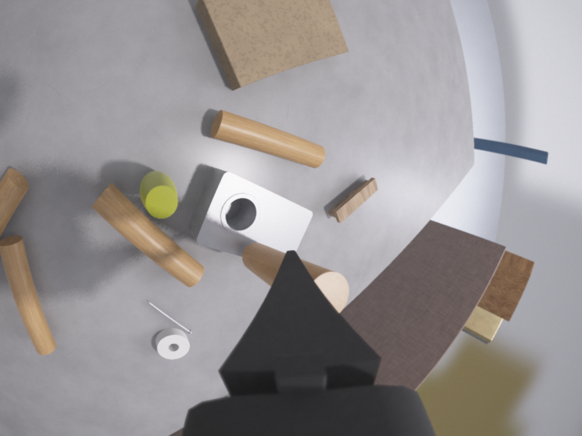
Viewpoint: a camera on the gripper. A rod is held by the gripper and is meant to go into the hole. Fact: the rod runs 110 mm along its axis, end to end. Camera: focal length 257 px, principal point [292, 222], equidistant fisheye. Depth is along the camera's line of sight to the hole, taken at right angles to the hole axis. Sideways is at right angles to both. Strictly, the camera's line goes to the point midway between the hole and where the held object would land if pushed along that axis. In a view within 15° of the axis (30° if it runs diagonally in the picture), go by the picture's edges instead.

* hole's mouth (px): [241, 214]
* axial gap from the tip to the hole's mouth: 7 mm
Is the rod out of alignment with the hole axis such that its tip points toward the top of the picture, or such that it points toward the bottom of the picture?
down
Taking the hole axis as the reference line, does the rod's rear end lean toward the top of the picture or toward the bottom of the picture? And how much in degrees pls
5° up
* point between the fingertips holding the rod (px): [292, 272]
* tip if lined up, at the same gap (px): [244, 216]
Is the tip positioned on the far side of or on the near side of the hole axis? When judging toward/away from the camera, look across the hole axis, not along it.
far side
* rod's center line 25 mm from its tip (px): [266, 262]
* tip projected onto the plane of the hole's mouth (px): [252, 253]
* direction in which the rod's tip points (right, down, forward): [-0.44, -0.05, 0.90]
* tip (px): [256, 256]
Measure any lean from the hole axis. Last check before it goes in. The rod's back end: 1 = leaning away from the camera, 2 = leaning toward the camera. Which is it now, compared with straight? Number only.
2
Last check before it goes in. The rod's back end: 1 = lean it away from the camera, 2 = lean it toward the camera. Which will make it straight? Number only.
1
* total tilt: 16°
